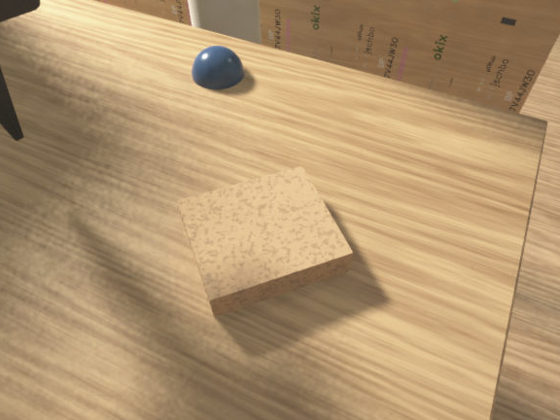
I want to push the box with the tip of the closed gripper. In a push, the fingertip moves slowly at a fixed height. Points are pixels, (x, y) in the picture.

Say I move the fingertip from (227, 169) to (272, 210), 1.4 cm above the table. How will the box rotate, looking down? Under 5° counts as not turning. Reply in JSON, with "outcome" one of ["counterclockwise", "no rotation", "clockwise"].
{"outcome": "clockwise"}
